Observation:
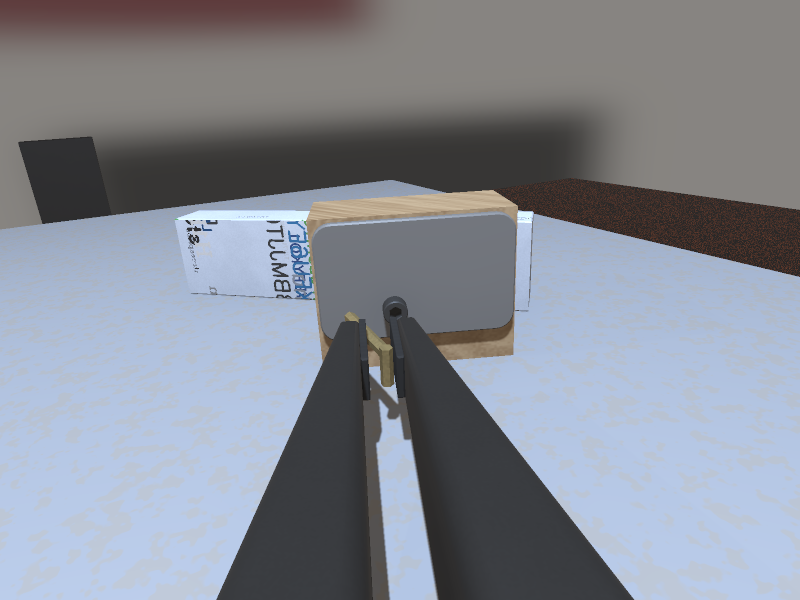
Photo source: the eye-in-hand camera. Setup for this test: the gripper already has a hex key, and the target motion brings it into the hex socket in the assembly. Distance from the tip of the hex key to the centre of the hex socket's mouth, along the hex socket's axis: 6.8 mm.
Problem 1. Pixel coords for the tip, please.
(349, 316)
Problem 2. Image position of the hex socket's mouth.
(395, 313)
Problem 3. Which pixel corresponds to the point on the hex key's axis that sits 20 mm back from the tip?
(371, 338)
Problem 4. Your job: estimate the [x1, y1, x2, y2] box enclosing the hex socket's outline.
[389, 307, 401, 319]
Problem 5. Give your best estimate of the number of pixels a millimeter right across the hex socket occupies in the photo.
2.6
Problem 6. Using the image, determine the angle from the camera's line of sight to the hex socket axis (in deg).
23
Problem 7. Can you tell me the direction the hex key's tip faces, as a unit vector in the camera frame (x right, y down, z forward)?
[-0.44, -0.34, 0.83]
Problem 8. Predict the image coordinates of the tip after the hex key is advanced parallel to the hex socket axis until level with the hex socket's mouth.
(349, 309)
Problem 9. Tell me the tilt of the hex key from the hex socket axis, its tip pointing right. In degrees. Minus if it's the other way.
-22
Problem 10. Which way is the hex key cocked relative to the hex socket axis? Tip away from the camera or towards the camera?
Towards
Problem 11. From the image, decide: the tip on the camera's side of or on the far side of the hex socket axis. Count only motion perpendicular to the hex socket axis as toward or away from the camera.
Camera's side
